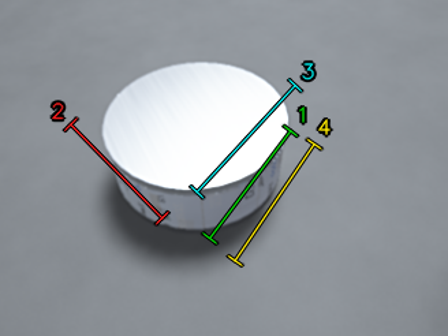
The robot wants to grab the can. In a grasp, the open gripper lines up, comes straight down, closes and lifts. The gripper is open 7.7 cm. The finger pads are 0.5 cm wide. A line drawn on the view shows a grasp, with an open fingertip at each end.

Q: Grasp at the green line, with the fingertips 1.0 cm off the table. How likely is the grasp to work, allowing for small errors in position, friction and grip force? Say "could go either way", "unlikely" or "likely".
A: unlikely
